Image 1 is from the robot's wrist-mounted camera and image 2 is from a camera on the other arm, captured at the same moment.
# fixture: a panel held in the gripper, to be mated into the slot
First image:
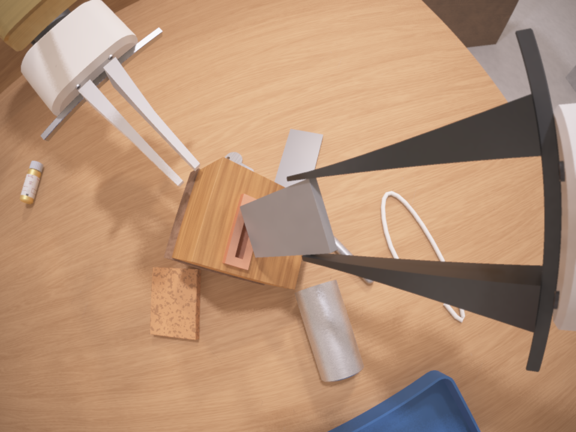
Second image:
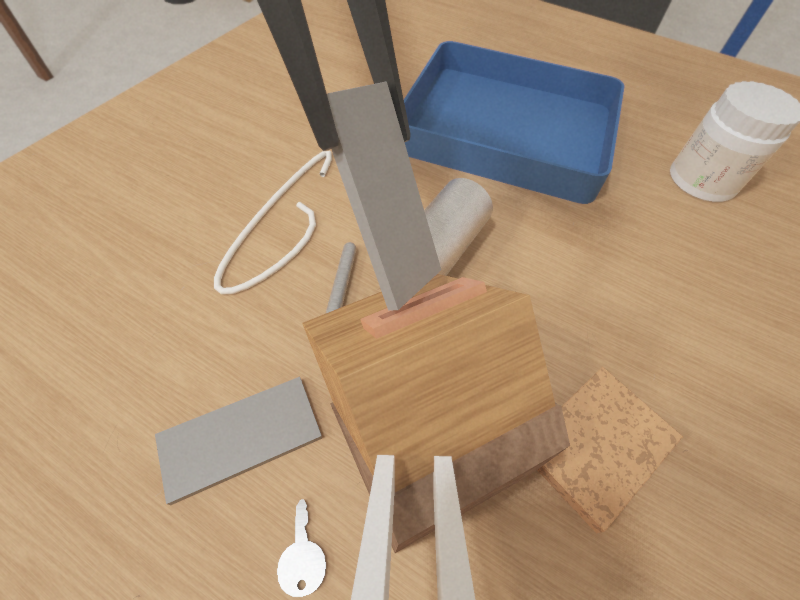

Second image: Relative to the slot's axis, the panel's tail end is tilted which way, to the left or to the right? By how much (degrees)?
left, 1°
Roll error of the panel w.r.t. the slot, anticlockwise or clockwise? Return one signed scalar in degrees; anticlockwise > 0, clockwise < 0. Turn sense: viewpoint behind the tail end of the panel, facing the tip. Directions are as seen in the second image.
+34
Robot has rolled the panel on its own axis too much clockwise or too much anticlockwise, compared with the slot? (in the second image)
anticlockwise
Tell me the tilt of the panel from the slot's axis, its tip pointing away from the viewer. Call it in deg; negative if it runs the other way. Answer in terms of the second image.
+6
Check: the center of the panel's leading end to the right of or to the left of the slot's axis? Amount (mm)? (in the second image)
left, 0.6 mm
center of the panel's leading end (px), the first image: (250, 231)
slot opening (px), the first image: (245, 231)
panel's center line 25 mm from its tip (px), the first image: (268, 227)
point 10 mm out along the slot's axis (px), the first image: (253, 231)
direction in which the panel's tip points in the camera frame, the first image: [-0.54, 0.14, 0.83]
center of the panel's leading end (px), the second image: (416, 289)
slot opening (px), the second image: (421, 300)
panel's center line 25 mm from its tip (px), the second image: (398, 232)
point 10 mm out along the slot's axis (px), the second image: (414, 278)
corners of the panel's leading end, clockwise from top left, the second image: (388, 310), (432, 271), (441, 270), (398, 310)
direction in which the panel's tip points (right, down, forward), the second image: [0.30, 0.88, 0.36]
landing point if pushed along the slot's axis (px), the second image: (420, 300)
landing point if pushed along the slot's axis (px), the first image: (246, 231)
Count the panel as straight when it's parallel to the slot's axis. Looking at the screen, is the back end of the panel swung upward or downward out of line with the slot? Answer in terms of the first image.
upward
